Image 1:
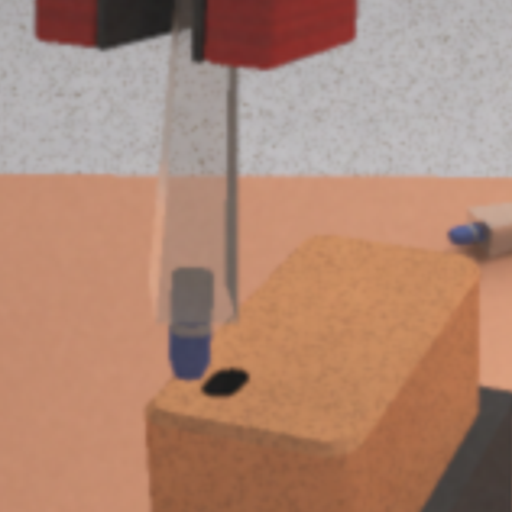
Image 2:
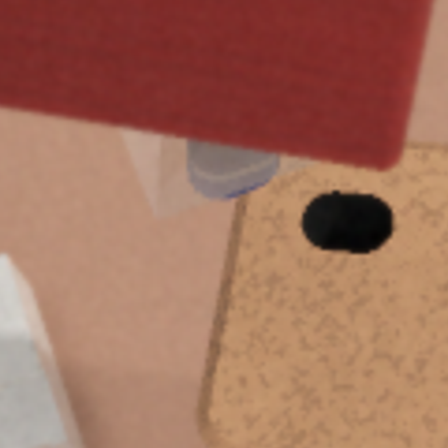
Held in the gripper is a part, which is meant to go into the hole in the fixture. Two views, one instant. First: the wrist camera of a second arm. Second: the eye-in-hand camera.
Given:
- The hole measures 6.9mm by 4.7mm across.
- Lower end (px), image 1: (188, 373)
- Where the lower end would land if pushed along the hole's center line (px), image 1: (190, 415)
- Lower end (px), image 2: (233, 175)
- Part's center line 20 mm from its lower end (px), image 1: (196, 199)
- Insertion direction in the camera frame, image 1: [-0.02, 0.94, 0.33]
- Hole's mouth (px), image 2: (347, 222)
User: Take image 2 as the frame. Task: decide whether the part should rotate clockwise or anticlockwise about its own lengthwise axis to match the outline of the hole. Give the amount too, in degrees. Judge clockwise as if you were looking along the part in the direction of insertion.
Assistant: 31° clockwise
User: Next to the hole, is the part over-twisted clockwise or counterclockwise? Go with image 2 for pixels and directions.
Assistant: counterclockwise
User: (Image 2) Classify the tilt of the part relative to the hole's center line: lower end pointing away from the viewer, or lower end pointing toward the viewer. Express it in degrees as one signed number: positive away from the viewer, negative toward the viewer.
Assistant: 6
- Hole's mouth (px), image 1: (225, 382)
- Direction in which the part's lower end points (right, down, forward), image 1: [-0.07, 0.98, 0.16]
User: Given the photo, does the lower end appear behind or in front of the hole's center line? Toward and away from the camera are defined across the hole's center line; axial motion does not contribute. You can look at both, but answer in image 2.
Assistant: Behind
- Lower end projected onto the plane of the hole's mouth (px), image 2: (247, 204)
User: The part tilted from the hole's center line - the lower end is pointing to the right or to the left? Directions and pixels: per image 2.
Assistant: Left
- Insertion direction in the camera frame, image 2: [0.18, 0.28, 0.94]
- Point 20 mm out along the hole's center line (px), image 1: (219, 227)
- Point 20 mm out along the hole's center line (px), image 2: (307, 104)
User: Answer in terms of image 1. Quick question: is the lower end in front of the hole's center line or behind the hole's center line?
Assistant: In front
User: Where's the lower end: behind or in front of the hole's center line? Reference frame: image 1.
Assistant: In front
